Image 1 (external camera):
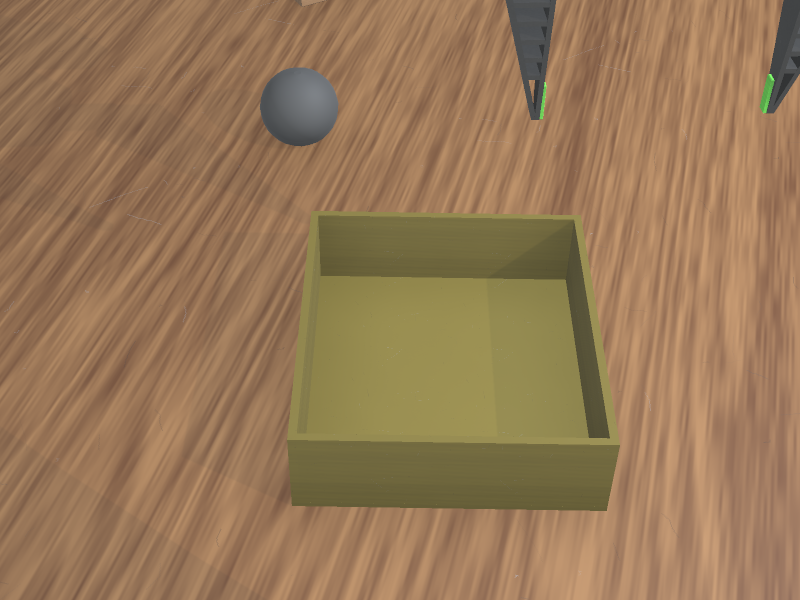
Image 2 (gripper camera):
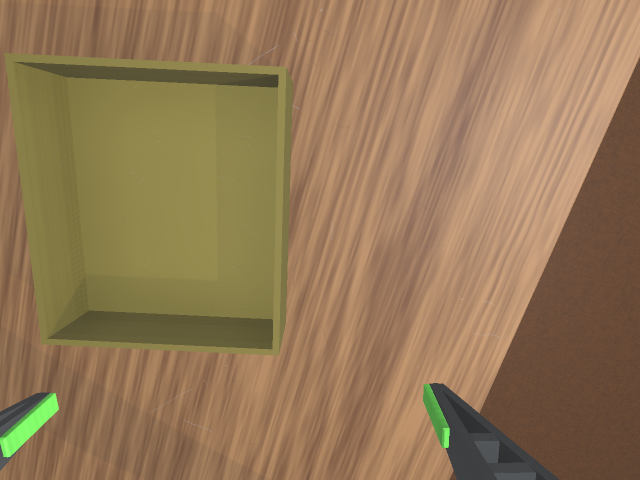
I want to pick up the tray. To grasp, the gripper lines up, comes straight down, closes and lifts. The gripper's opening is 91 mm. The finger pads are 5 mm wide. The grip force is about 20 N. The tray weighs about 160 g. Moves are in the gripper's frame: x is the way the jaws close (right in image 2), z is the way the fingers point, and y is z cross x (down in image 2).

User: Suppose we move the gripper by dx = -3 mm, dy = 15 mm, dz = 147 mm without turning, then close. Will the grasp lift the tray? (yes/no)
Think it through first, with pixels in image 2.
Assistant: Open fingertips: (214, 274) and (358, 270)
Their height above the table: 30 mm
Way in: clear.
The fingers overlap it by 16 mm from their tips.
Width at the pads: 3 mm
Once gripped, the pads press on it head-on.
Weight: about 160 g
Center of mass: (174, 209), 79 mm horizontally from the middle of where it's gripped
The pads can hold that.
Answer: yes

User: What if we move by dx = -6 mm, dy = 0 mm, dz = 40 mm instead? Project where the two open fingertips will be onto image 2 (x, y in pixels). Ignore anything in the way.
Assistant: (119, 328) and (376, 321)

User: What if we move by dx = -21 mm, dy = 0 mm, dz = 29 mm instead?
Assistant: (53, 345) and (333, 338)

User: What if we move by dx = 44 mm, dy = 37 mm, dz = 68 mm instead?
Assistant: (275, 374) and (481, 369)

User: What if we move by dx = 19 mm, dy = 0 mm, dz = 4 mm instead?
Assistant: (140, 388) and (494, 380)

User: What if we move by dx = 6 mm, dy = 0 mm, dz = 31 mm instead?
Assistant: (140, 340) and (418, 333)

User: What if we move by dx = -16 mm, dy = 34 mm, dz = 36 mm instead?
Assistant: (98, 420) and (348, 414)

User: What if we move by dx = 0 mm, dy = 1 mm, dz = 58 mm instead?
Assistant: (157, 311) and (385, 304)

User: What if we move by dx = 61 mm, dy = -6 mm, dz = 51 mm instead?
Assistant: (307, 296) and (553, 289)
